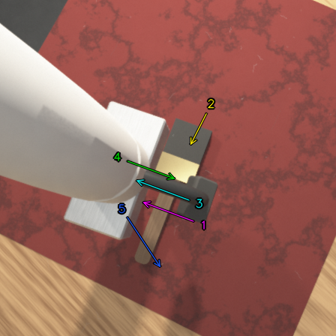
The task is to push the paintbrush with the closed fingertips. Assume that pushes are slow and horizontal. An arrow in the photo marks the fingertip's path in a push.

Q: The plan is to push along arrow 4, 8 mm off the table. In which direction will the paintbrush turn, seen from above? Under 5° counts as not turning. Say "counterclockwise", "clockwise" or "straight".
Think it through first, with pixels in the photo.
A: The push goes from (127, 161) to (174, 178).
In the photo, it goes mostly right.
The center of mass is at (173, 178).
The push's line passes through the center of mass.
Pushing right, through the center of mass, slides it with almost no turn.
Answer: straight
